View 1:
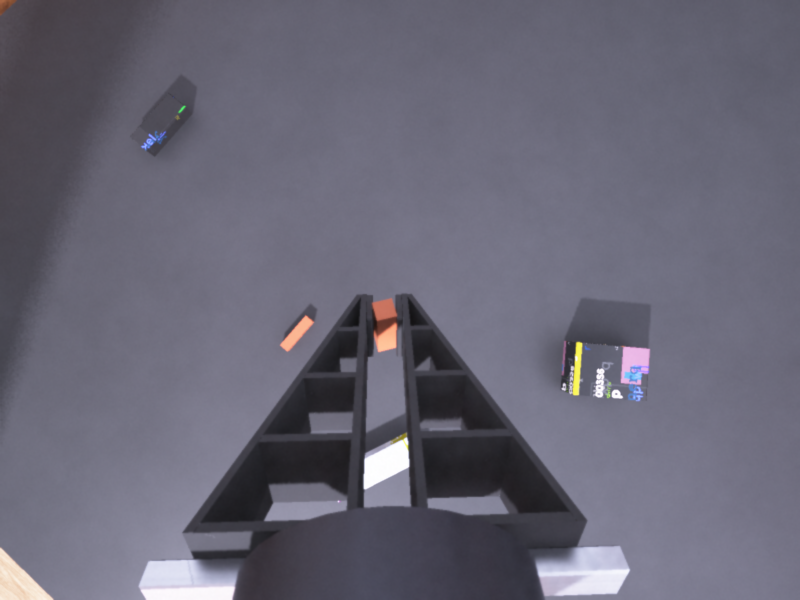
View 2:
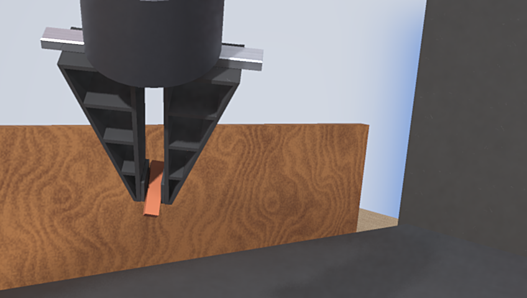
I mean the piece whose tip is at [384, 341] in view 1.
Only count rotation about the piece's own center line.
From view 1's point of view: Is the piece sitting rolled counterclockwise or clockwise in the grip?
counterclockwise
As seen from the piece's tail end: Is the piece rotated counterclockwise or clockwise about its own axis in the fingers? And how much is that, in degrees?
counterclockwise, 14°
